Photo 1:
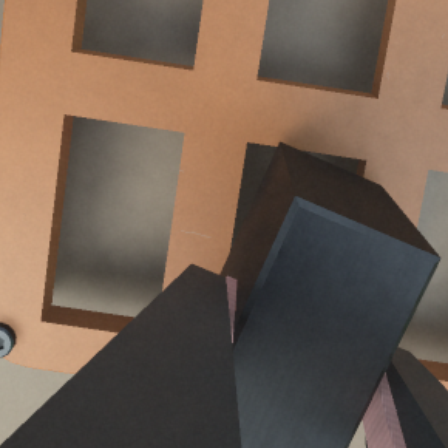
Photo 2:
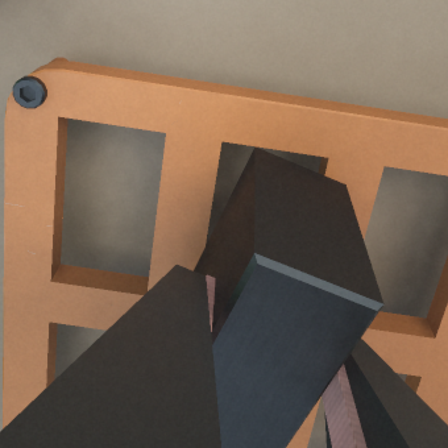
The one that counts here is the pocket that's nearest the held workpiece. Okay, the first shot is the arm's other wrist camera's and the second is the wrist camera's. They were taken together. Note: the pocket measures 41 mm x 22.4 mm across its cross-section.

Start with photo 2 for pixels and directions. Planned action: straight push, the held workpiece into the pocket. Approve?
No. Twist the held workpiece 15° anticlockwise, as seen from its tail end. Then guide it straight in.
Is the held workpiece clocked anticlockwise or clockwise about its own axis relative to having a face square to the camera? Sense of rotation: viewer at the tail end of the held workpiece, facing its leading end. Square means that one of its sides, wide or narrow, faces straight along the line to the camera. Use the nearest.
Clockwise
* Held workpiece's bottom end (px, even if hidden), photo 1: (286, 256)
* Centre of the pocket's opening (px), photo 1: (289, 255)
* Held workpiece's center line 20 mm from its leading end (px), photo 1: (295, 302)
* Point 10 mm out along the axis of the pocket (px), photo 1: (292, 278)
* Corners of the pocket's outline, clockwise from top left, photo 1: (247, 142), (366, 160), (329, 364), (215, 347)
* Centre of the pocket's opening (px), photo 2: (258, 234)
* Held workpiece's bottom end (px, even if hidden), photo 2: (260, 237)
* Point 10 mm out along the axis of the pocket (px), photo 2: (259, 261)
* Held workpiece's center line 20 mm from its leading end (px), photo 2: (261, 298)
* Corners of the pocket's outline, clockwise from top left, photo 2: (221, 141), (328, 157), (291, 317), (196, 303)
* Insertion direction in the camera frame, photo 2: [0.04, -0.35, 0.94]
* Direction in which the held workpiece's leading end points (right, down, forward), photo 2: [0.05, -0.37, 0.93]
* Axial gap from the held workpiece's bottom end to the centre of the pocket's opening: 0.7 mm
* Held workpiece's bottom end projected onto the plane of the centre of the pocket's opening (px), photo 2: (260, 235)
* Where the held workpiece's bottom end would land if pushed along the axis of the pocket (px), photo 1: (286, 254)
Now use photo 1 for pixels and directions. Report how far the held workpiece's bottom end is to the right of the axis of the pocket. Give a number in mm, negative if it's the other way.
-0.4
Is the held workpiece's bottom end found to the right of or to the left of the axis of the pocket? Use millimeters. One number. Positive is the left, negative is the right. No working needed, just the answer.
0.4
